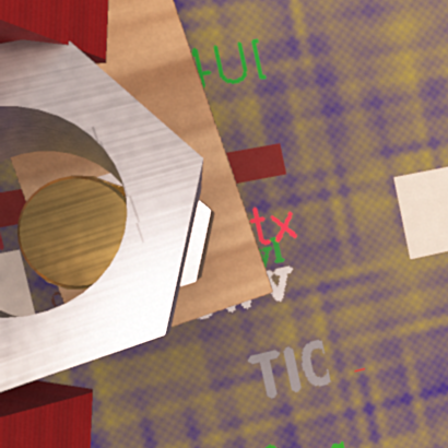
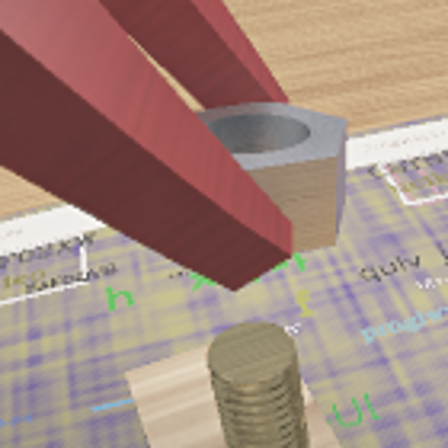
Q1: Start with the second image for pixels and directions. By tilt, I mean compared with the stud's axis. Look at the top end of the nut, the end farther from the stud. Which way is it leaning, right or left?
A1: Right

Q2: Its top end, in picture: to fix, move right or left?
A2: left

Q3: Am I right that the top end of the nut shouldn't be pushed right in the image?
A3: Yes

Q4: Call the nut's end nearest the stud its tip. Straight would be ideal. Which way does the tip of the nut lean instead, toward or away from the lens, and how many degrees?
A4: Toward the lens, 7°

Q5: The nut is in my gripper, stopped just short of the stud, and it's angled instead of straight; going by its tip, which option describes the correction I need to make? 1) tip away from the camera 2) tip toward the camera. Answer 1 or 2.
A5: 1

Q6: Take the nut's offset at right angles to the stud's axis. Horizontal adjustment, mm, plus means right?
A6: -4 mm

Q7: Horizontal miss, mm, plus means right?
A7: 4 mm

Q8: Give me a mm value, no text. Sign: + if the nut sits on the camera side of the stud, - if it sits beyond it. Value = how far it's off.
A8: 1
